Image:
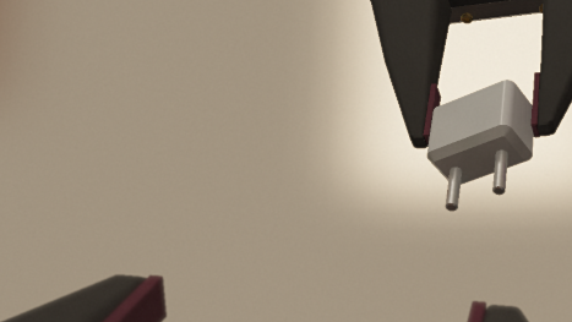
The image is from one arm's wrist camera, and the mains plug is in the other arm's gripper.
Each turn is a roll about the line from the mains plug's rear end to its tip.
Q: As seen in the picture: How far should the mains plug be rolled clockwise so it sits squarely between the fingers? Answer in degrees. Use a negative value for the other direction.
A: +18.8
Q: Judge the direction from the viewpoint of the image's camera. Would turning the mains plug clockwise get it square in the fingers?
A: yes
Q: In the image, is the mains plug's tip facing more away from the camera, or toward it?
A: toward
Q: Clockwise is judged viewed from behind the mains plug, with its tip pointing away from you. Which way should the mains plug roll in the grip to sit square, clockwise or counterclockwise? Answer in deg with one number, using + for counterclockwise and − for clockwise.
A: +18.8
